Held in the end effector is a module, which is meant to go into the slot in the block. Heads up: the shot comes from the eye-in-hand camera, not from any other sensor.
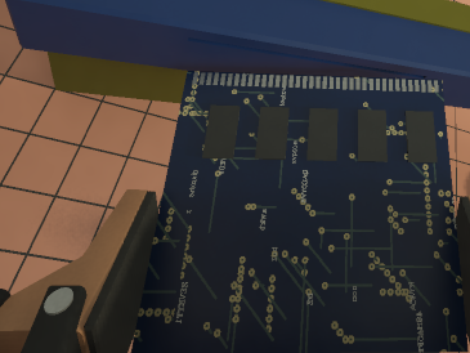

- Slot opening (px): (320, 60)
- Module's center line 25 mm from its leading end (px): (312, 165)
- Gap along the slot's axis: 4.1 mm
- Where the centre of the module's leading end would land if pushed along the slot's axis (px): (317, 63)
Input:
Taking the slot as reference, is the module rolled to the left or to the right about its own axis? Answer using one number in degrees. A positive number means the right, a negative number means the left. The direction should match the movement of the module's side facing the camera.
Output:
-22
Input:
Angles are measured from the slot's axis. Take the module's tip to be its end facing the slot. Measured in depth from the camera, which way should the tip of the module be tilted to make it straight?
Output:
Away from the camera
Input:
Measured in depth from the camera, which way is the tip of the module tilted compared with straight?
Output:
Toward the camera
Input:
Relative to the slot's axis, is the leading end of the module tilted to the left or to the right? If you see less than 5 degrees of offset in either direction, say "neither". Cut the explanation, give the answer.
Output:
neither
